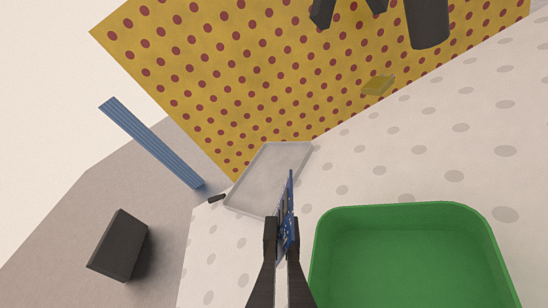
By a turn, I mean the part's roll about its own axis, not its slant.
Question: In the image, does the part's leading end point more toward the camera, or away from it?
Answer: away
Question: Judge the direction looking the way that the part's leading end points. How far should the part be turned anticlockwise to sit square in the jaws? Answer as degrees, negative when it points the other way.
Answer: 10
